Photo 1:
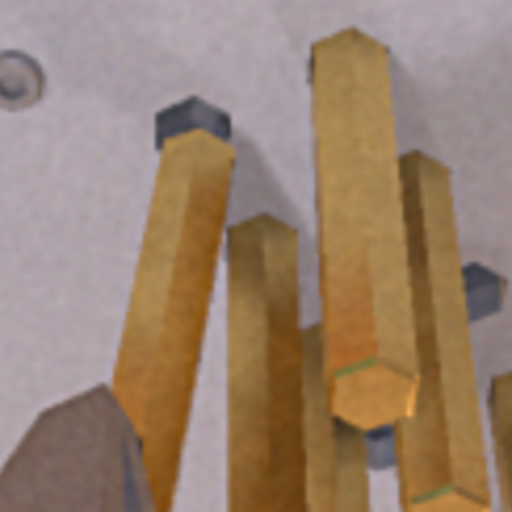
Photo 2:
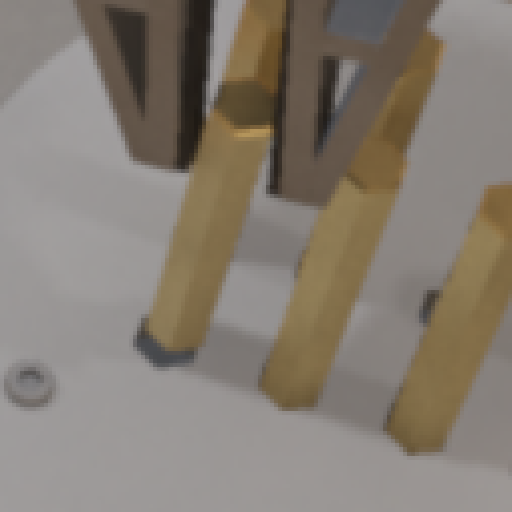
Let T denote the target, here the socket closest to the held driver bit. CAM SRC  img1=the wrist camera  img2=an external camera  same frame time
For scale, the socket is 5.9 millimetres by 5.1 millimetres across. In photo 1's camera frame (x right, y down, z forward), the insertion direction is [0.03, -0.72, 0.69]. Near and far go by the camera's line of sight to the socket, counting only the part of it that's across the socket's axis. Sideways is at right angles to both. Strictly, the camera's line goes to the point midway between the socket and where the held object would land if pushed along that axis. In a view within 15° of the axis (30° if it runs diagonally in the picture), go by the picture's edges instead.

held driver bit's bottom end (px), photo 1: [199, 158]
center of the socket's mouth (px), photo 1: [192, 132]
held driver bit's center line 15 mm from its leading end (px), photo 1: [169, 306]
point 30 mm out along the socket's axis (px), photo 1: [186, 424]
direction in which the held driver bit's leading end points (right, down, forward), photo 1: [0.14, -0.75, 0.64]
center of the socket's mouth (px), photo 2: [166, 340]
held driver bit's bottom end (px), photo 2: [178, 324]
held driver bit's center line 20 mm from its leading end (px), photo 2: [210, 221]
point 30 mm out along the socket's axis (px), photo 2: [228, 144]
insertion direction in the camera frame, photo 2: [0.00, 0.54, 0.84]
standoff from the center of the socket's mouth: 2.6 mm
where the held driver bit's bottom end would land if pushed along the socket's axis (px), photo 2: [173, 340]
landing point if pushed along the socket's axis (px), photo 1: [199, 136]

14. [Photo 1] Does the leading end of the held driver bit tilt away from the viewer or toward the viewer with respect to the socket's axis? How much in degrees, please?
3.5 degrees toward

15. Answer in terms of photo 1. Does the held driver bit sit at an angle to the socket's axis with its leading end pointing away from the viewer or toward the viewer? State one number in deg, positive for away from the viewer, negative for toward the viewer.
-3.5

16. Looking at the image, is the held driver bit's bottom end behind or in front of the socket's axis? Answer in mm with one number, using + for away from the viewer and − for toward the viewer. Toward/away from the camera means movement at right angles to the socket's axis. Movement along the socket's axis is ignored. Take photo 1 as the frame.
0.3

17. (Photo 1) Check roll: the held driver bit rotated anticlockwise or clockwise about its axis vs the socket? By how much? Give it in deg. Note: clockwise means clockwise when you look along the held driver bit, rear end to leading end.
0.7 degrees clockwise

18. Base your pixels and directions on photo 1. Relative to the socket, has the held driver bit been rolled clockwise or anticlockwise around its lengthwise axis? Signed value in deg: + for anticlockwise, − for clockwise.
-0.7

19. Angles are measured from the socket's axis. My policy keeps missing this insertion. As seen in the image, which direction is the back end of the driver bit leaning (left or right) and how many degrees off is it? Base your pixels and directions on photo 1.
Left, 6.4 degrees

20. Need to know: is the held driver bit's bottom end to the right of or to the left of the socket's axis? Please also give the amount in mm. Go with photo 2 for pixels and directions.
0.5 mm right
